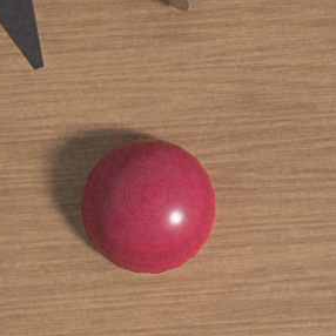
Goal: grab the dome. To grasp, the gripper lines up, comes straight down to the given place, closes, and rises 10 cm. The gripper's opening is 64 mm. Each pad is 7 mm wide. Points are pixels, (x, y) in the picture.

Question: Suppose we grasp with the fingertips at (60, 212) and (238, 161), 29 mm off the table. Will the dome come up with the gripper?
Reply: No.
